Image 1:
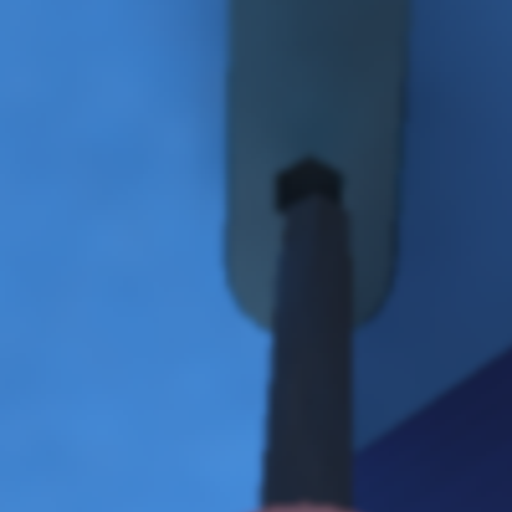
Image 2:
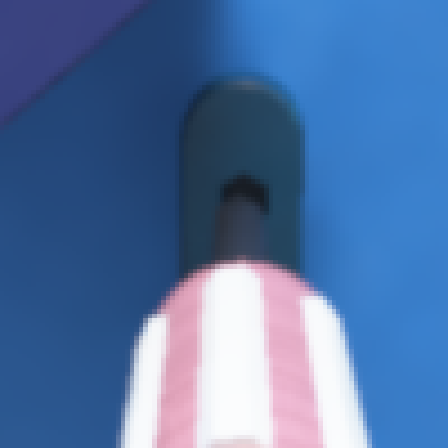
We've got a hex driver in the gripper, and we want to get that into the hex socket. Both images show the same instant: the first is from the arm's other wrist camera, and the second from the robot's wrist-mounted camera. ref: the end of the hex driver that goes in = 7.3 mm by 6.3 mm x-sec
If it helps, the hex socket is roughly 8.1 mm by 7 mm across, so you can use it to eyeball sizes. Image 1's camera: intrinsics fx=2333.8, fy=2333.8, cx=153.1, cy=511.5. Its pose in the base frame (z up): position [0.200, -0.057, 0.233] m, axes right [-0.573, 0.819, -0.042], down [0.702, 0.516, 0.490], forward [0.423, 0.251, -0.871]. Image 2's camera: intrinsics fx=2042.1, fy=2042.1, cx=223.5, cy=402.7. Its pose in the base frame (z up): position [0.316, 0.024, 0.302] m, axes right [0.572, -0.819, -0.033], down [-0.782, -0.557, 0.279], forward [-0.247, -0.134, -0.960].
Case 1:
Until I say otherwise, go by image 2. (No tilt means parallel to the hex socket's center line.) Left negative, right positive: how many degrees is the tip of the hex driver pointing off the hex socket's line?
-2°
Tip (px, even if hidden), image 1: (316, 226)
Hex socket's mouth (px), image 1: (309, 192)
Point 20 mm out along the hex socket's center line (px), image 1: (312, 271)
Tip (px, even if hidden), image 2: (238, 219)
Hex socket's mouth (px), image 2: (243, 200)
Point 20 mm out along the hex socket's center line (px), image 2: (240, 227)
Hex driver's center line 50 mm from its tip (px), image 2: (241, 303)
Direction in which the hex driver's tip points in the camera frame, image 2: [0.00, -0.28, 0.96]
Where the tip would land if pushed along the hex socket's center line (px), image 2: (240, 205)
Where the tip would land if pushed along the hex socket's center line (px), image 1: (314, 185)
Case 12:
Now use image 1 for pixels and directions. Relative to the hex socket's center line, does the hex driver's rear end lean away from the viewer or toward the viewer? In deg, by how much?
0 deg
